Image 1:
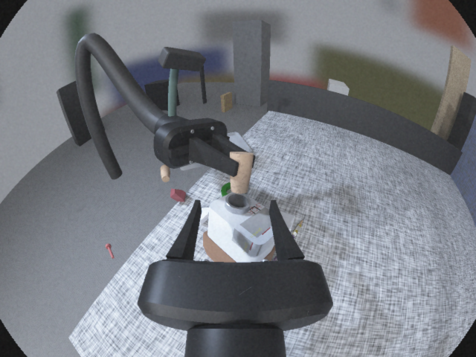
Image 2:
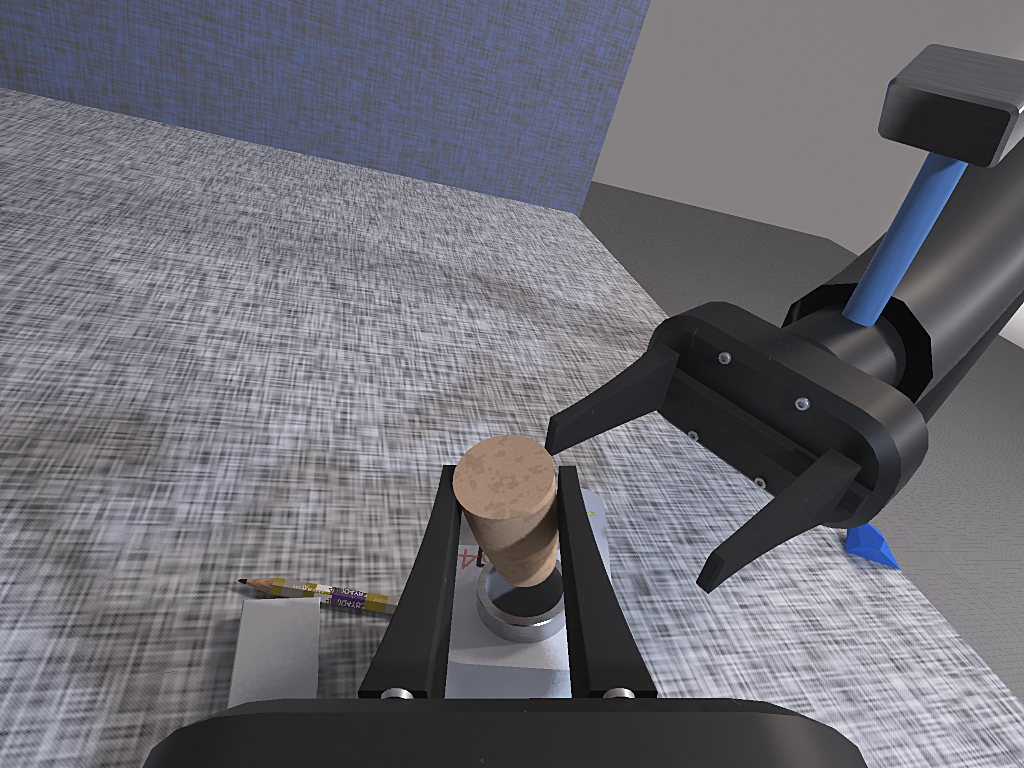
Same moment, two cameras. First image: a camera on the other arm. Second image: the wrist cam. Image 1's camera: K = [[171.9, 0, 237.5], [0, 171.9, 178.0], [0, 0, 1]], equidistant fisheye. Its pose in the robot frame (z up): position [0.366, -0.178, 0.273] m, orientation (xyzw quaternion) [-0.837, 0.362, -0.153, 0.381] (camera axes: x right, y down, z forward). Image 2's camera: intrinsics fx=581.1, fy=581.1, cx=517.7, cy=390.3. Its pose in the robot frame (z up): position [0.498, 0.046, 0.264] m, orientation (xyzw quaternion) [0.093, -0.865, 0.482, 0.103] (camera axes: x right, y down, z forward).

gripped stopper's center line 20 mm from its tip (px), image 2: [516, 523]
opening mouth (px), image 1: [238, 200]
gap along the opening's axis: 14 mm

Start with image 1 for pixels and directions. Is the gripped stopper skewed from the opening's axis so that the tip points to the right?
yes

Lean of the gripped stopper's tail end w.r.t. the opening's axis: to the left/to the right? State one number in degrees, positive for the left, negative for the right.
7
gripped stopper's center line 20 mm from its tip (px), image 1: [240, 174]

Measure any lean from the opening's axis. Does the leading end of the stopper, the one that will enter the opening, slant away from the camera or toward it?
toward

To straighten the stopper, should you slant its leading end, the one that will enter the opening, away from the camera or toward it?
away

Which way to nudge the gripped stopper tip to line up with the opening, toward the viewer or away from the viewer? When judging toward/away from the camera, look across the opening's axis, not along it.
toward

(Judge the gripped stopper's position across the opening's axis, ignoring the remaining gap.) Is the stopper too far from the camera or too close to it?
Too far from the camera, by 1 mm.
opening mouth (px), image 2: [524, 584]
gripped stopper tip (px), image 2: [525, 557]
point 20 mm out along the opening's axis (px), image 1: [241, 186]
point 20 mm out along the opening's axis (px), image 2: [525, 539]
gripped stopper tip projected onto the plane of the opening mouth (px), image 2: [524, 587]
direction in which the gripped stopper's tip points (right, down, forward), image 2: [0.14, 0.69, 0.71]
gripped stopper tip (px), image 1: [239, 190]
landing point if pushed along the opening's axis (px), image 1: [237, 200]
